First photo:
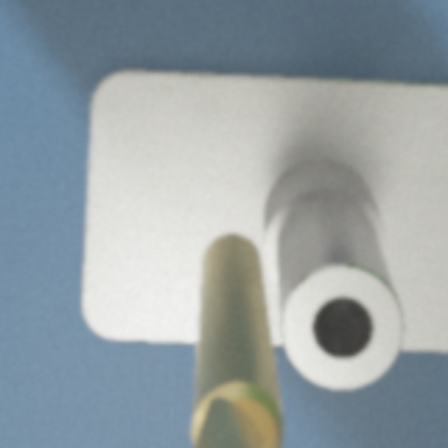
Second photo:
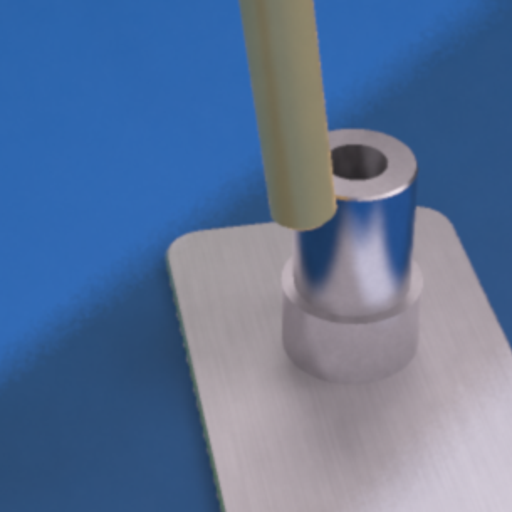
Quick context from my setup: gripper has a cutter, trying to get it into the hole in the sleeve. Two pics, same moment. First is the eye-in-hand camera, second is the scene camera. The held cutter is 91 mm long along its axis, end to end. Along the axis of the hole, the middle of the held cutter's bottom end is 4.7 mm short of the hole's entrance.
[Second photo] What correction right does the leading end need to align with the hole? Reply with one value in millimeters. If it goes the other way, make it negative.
7.7
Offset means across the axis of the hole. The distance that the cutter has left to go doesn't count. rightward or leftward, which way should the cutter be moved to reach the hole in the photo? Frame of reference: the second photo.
rightward
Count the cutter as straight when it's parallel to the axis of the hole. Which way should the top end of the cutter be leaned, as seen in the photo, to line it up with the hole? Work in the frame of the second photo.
Right
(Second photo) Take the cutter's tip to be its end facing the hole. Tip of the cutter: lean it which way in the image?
Left
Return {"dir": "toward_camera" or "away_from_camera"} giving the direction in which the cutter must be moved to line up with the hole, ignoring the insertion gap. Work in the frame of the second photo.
{"dir": "away_from_camera"}
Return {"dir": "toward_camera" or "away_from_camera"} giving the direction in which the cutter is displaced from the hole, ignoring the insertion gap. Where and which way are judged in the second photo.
{"dir": "toward_camera"}
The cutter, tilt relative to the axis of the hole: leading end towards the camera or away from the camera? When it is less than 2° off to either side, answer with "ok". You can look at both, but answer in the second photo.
ok
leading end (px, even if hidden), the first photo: x=231, y=262
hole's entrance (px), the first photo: x=342, y=328
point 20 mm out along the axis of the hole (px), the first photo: x=361, y=420
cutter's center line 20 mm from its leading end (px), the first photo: x=234, y=330
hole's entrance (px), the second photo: x=356, y=162
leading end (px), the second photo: x=304, y=214
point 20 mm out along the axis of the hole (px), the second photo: x=359, y=51
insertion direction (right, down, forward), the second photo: [-0.08, 0.76, 0.65]
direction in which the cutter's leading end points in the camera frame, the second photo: [0.03, 0.76, 0.65]
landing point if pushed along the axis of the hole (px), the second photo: x=304, y=240
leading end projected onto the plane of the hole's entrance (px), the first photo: x=231, y=246
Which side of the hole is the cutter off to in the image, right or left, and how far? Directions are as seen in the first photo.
Left, 16.6 mm
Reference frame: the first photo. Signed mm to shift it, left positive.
-16.6 mm
